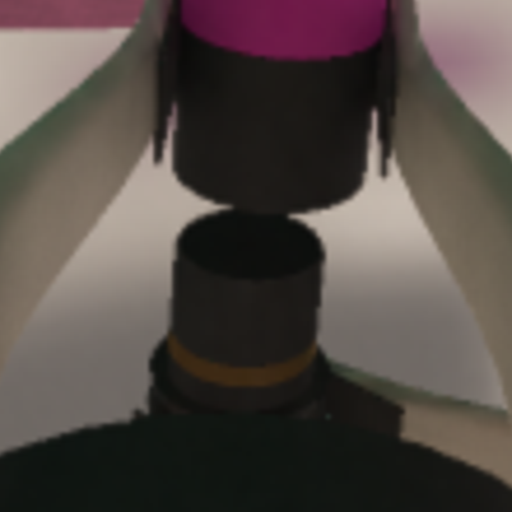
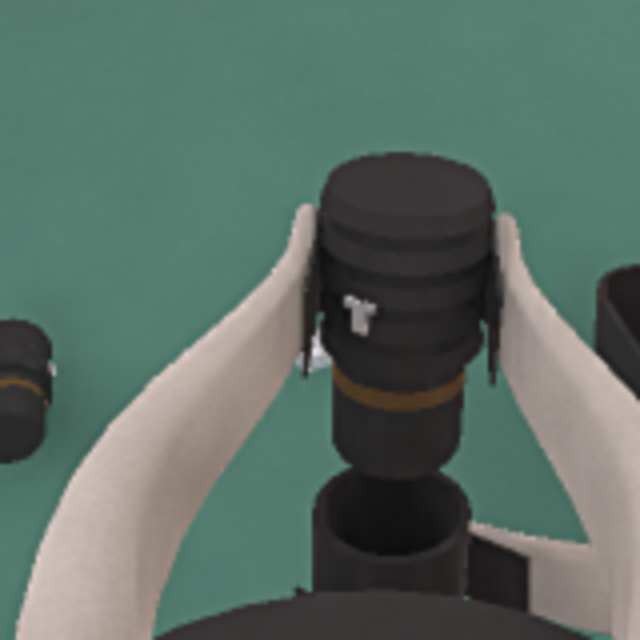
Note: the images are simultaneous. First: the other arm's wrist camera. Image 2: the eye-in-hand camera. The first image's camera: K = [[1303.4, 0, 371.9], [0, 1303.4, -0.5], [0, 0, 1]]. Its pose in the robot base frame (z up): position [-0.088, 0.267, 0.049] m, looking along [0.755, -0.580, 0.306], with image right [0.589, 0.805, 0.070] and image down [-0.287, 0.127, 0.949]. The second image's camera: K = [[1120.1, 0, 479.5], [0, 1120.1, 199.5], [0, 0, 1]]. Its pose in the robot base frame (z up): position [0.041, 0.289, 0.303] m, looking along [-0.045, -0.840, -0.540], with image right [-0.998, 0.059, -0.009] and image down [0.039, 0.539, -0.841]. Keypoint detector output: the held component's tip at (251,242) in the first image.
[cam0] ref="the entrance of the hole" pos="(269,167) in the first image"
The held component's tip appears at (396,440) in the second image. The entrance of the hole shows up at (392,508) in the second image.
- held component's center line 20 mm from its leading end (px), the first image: (242,347)
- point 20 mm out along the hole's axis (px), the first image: (259,278)
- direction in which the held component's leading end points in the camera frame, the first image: [0.10, -0.94, -0.32]
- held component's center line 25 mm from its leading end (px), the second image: (401,326)
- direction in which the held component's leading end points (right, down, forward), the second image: [-0.07, 0.91, 0.40]
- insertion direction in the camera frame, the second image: [-0.07, 0.91, 0.40]
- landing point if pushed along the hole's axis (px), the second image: (393,500)
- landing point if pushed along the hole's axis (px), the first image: (257,162)

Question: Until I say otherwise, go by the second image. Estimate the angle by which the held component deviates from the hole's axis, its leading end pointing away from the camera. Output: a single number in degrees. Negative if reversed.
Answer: 0.0

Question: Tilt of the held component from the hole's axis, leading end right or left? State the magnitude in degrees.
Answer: 0.0 degrees

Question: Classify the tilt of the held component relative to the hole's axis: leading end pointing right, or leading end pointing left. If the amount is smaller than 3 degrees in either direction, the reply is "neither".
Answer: neither

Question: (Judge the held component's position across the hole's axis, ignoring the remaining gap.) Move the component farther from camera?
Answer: No

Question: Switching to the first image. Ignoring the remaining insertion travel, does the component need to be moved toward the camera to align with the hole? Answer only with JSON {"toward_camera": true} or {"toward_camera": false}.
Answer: {"toward_camera": true}

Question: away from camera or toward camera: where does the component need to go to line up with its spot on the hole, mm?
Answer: toward camera, 1.4 mm
